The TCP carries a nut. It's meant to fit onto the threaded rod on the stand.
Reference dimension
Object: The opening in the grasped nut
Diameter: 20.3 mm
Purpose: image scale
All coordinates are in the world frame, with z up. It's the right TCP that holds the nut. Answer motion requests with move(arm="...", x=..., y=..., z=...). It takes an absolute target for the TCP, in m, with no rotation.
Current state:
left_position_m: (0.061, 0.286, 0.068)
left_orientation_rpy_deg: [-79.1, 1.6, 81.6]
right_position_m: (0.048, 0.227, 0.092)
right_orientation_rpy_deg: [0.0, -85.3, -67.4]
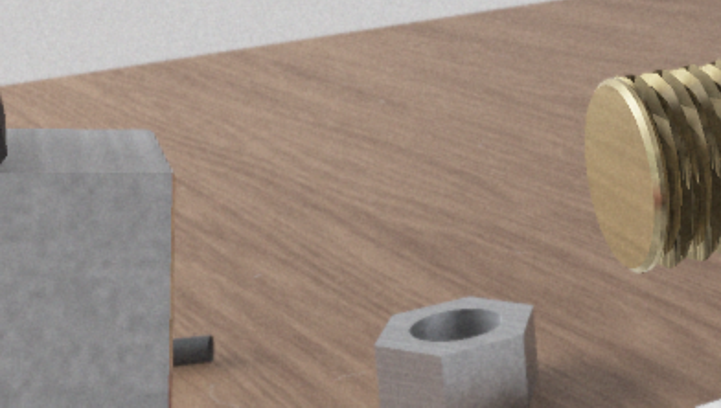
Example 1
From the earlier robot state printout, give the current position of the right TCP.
(0.048, 0.227, 0.092)
